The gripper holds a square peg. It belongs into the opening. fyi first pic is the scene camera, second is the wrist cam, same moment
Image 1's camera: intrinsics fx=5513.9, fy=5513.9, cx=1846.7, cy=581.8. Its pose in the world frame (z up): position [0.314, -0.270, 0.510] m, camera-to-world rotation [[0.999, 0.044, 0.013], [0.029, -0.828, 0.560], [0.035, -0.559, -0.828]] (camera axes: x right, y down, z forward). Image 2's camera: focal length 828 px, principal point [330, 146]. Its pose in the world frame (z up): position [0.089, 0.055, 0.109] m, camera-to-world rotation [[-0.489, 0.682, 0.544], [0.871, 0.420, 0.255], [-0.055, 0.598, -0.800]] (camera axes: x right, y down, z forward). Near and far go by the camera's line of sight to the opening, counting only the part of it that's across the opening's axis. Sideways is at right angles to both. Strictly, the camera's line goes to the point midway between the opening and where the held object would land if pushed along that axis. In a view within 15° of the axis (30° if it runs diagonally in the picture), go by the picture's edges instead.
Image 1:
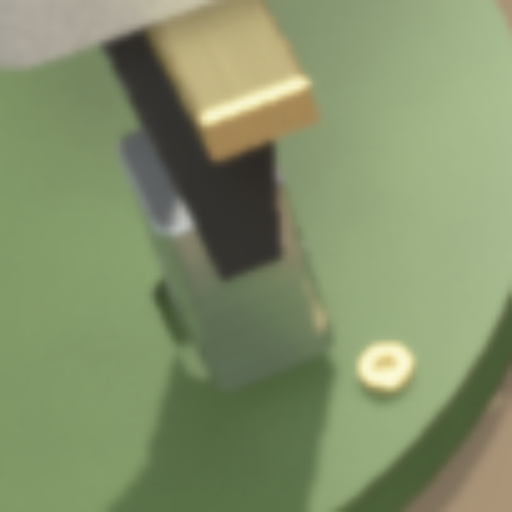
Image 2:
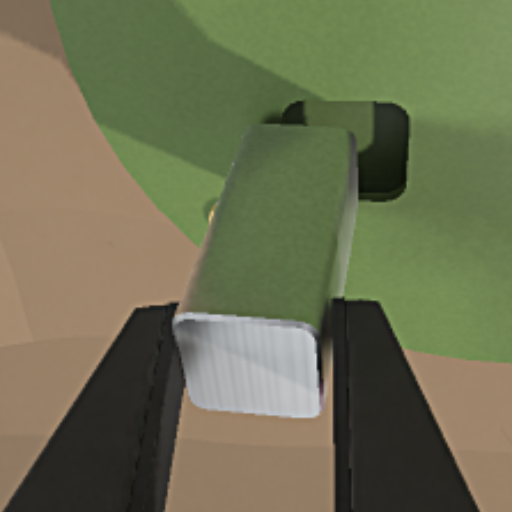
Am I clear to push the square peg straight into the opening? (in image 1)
Not yet. Swing the square peg's tail end 5° farther from the camera, pivoting on its tip. Move the square peg 1 mm left and 5 mm farther from the camera. Then push it straight in.
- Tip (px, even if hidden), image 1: [256, 325]
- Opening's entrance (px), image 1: [240, 307]
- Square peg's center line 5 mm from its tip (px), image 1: [247, 300]
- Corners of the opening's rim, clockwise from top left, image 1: [145, 282], [285, 230], [335, 333], [193, 387]
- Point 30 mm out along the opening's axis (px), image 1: [180, 134]
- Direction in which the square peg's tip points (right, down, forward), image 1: [-0.06, 0.49, 0.87]
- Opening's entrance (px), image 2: [345, 153]
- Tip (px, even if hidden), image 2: [302, 169]
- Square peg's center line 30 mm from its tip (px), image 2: [252, 360]
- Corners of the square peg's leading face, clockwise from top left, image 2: [246, 123], [353, 129], [355, 212], [255, 206]
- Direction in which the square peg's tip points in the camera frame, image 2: [0.13, -0.58, 0.80]
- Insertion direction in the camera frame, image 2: [0.05, -0.60, 0.80]
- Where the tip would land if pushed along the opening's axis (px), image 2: [304, 155]
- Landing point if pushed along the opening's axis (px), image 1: [261, 340]
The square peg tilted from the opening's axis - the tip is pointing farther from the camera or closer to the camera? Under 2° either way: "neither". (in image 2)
neither
